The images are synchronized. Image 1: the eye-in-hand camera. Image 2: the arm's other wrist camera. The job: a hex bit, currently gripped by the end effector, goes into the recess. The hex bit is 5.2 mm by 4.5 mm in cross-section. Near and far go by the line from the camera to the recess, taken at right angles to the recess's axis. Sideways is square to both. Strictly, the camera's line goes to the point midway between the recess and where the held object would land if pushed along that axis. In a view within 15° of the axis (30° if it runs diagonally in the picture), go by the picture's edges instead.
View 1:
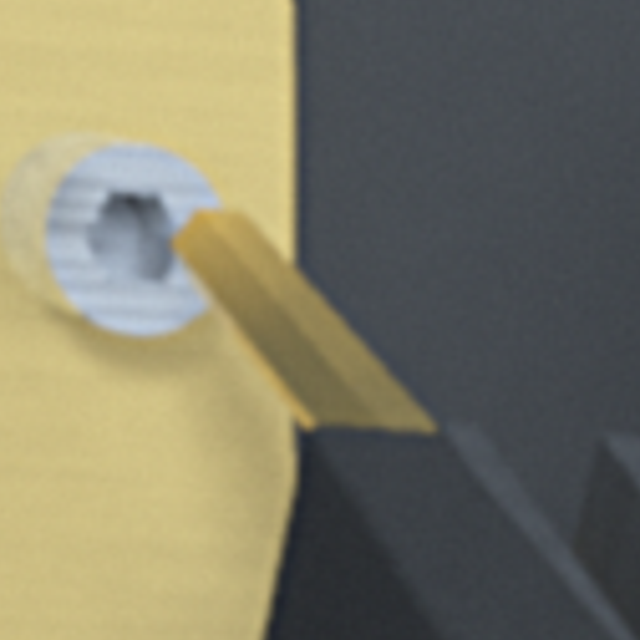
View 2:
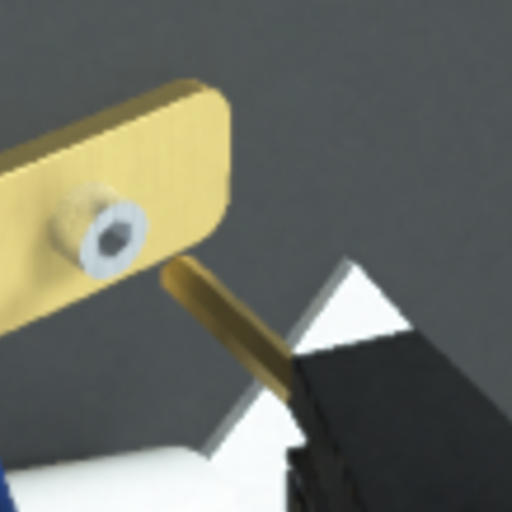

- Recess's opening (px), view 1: (137, 238)
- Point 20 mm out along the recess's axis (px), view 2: (214, 307)
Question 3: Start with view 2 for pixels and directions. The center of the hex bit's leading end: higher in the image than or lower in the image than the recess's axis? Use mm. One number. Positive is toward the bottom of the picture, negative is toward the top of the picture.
-1.3
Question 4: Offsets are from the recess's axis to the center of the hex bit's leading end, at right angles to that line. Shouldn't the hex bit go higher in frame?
No
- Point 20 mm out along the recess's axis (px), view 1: (299, 291)
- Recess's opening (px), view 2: (114, 241)
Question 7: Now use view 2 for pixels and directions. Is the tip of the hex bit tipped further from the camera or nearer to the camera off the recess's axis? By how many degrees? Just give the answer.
Further, 15°
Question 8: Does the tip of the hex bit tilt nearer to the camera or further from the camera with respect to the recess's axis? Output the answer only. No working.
Further
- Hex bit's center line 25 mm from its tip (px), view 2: (270, 360)
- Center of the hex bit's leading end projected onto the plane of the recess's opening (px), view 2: (121, 233)
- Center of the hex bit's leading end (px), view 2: (177, 270)
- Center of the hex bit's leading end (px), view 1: (214, 245)
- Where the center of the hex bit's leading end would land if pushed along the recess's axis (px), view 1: (127, 217)
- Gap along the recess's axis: 11.5 mm
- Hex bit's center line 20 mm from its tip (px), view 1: (345, 400)
